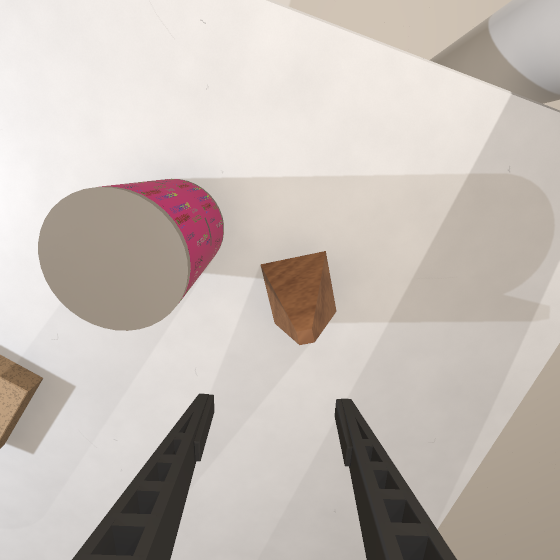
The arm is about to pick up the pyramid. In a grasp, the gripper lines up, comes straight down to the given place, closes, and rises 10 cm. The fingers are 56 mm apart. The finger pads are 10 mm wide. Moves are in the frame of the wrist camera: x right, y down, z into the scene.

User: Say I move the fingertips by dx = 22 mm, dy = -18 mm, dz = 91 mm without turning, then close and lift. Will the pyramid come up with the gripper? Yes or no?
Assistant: No
